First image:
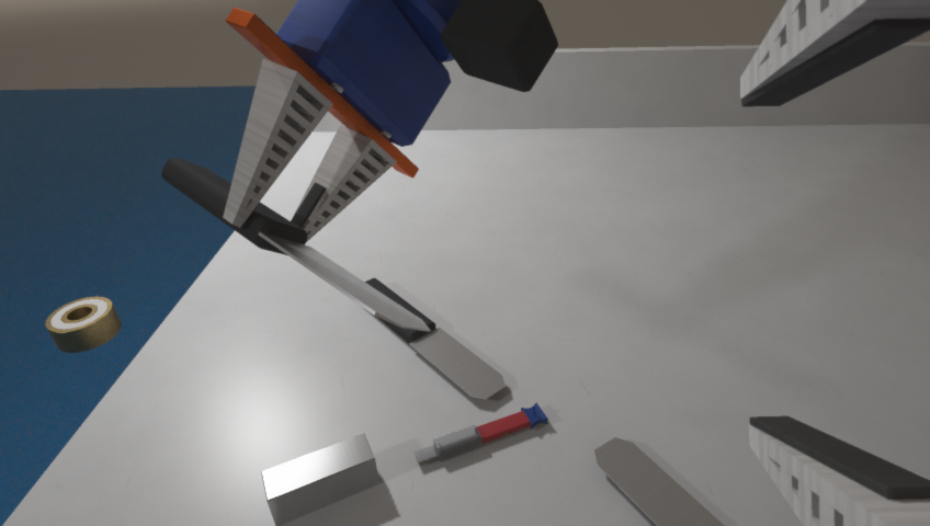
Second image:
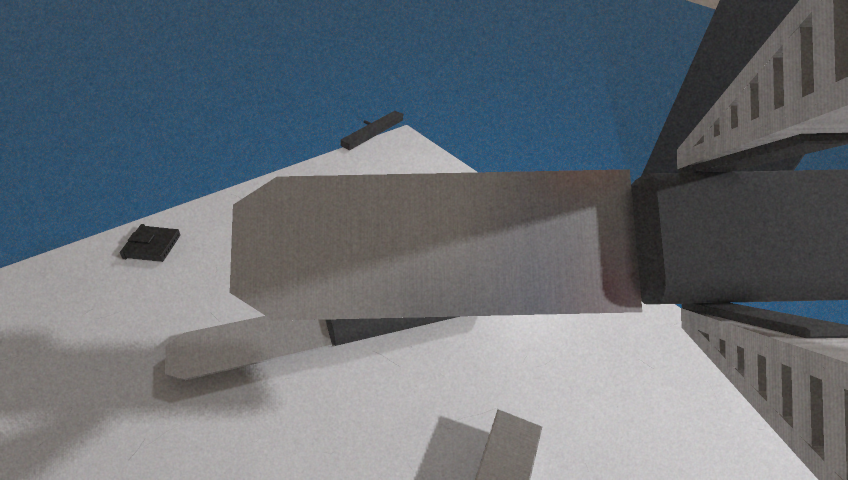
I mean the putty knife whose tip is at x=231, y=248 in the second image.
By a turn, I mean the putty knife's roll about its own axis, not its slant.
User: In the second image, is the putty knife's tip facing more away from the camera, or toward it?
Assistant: Away
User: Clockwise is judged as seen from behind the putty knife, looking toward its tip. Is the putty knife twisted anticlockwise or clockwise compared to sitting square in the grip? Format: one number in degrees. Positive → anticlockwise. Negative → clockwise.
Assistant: -8
